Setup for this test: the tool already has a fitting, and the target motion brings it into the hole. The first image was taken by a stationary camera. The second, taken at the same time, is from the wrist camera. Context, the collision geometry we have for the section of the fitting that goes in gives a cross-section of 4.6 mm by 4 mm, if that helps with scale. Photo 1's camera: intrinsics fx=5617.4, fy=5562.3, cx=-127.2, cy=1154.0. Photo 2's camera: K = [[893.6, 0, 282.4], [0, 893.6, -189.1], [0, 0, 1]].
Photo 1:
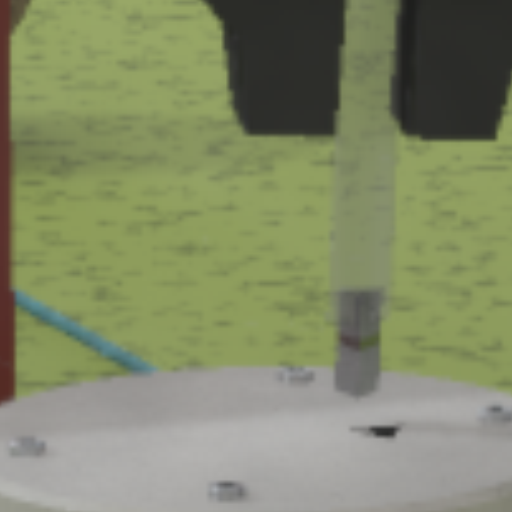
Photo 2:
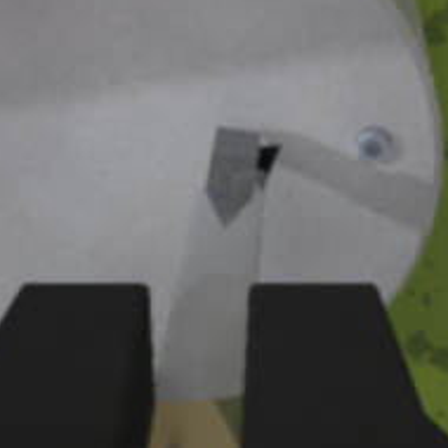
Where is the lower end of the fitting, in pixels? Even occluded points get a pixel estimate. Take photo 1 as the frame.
[357, 393]
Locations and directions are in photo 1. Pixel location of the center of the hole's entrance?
[380, 431]
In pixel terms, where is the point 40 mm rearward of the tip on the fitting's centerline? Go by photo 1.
[369, 20]
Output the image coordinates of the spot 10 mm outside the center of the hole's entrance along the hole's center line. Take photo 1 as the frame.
[381, 339]
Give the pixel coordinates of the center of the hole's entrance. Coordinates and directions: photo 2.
[256, 162]
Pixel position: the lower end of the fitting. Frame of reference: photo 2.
[237, 139]
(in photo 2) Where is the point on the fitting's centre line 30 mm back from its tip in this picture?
[202, 368]
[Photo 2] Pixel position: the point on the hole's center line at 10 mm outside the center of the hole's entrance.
[247, 220]
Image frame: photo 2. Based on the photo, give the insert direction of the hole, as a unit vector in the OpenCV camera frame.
[0.06, -0.20, 0.98]
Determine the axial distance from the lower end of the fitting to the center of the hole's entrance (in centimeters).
0.3 cm
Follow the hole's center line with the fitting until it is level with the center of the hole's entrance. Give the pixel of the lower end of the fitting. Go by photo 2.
[240, 124]
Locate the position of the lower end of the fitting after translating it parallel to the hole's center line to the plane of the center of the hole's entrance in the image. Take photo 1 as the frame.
[356, 421]
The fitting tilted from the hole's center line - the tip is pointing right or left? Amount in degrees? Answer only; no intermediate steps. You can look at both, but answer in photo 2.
left, 2 degrees
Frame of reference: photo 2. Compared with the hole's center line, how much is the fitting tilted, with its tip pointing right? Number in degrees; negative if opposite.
-2
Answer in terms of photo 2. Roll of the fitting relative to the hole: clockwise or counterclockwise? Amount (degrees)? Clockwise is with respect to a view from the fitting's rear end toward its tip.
clockwise, 17 degrees
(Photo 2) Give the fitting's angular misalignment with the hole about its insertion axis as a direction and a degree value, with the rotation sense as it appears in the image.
clockwise 17 deg
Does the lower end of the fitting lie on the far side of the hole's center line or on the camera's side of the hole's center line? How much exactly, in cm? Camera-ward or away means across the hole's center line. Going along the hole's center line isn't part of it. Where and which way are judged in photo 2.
camera's side, 0.4 cm
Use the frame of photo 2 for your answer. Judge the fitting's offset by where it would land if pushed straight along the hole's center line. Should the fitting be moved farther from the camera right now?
Yes
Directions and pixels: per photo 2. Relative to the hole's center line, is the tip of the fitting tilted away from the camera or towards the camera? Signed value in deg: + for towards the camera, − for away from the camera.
0
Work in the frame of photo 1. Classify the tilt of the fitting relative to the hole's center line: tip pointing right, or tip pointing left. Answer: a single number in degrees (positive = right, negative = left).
-2
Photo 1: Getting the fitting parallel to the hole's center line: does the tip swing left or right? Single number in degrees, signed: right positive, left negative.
2
